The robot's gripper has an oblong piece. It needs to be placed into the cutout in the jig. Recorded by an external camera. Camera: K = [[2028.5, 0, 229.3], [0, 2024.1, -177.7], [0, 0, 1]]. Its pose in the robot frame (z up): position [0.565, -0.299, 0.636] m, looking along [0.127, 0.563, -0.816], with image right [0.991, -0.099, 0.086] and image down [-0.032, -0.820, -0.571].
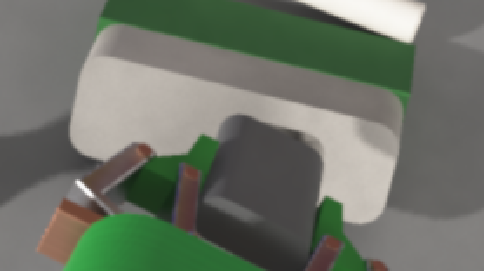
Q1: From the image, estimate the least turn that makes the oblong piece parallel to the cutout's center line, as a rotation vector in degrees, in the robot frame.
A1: [2, -1, 0]

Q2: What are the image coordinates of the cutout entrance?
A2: [270, 145]

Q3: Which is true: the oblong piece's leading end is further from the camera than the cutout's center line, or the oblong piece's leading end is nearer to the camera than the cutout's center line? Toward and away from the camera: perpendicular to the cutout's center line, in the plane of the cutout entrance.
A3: Nearer

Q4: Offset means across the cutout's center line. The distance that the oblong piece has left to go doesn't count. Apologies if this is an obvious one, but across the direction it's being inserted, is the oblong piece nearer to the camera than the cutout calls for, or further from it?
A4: nearer

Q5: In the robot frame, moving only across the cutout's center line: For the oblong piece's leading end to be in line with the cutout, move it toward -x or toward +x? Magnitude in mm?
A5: 3.6 mm -x

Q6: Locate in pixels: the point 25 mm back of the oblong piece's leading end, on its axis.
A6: [262, 186]

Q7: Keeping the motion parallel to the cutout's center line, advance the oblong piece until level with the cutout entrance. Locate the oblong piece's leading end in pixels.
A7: [282, 101]

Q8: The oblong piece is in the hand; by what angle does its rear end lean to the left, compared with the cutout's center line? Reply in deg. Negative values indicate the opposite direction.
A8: 0

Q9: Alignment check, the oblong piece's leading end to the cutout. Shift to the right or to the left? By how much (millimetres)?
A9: 0.4 mm left

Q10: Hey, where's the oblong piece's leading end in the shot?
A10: [270, 150]

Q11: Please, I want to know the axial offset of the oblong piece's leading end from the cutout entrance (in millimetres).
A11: 34.7

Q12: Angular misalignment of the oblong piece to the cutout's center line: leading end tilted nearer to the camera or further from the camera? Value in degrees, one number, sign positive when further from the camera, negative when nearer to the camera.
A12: 2

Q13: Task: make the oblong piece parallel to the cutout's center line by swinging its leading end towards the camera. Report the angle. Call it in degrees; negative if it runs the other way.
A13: 2

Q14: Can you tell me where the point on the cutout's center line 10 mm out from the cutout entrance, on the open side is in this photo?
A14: [267, 159]

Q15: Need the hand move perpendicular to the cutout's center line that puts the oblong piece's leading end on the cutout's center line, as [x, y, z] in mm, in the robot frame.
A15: [-3.6, -8.9, -13.4]

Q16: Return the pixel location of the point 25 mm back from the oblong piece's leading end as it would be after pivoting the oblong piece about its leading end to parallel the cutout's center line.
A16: [261, 189]

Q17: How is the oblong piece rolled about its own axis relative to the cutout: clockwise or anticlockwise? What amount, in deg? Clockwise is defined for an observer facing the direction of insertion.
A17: 14° clockwise
